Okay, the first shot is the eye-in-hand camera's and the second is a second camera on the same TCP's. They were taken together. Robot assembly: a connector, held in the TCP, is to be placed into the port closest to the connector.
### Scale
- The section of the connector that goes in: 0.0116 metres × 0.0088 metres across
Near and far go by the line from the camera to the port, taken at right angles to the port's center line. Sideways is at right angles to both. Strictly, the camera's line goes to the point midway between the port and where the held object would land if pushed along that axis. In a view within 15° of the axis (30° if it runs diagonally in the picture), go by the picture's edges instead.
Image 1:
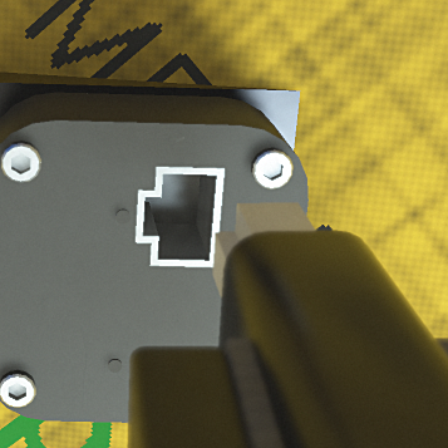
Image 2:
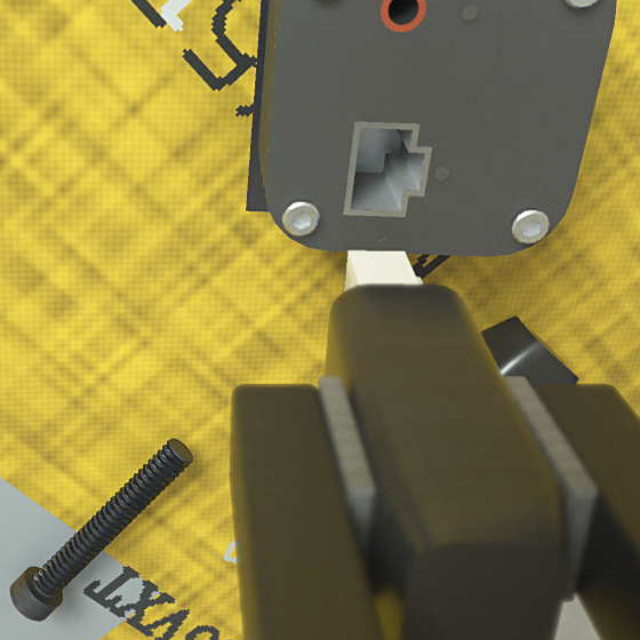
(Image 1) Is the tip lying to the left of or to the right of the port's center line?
right
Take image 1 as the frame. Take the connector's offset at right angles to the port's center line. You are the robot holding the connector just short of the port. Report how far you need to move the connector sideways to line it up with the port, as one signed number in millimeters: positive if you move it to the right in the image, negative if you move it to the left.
-6.8 mm
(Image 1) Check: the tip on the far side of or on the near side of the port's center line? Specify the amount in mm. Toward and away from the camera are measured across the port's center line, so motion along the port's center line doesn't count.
2.9 mm to the near side
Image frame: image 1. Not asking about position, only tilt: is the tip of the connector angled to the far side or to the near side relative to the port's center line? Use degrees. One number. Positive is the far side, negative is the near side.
-2
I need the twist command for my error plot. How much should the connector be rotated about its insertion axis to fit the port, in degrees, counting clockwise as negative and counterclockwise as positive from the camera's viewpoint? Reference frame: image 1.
-2°
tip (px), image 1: (263, 251)
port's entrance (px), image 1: (186, 217)
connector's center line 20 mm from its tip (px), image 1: (304, 336)
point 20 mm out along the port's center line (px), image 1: (206, 273)
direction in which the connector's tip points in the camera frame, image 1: [-0.03, -0.41, 0.91]
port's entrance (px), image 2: (380, 170)
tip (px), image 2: (371, 294)
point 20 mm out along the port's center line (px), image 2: (407, 229)
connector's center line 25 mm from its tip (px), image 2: (409, 405)
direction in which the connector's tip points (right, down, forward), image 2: [0.03, -0.45, 0.89]
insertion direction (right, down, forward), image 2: [0.01, -0.49, 0.87]
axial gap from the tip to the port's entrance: 27.2 mm
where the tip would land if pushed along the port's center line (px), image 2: (341, 205)
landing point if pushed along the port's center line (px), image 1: (226, 178)
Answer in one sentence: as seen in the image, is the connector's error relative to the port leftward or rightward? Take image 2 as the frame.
Its error is leftward.
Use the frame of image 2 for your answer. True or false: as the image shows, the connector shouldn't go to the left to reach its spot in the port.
True
